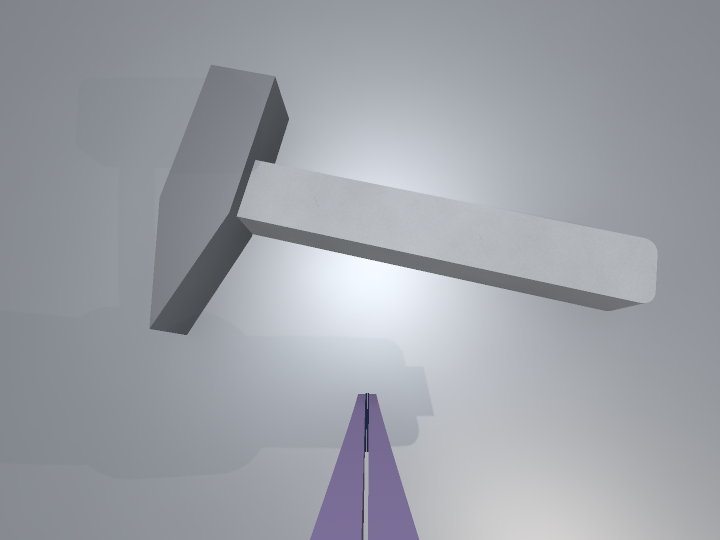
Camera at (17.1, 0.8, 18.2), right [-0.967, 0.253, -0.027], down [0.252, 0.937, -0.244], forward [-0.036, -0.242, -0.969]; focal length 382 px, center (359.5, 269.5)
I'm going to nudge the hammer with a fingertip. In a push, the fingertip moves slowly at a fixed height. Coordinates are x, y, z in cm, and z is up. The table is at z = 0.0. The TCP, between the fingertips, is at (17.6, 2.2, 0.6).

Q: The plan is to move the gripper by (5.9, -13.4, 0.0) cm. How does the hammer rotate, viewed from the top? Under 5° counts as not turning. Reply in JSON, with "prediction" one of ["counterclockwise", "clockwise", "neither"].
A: {"prediction": "clockwise"}
